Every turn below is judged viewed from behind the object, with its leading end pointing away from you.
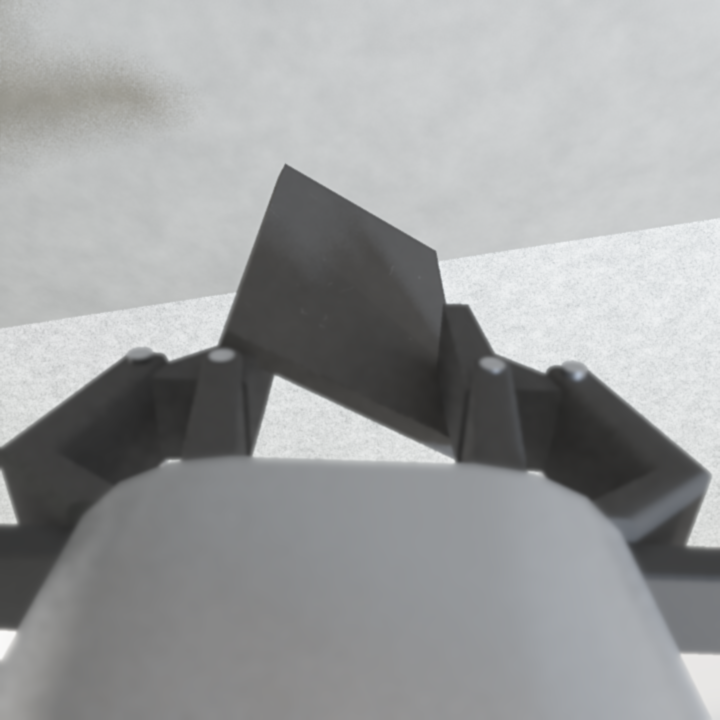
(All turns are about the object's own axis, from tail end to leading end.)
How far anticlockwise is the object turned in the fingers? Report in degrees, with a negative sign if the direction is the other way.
-29
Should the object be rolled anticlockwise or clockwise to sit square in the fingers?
Anticlockwise
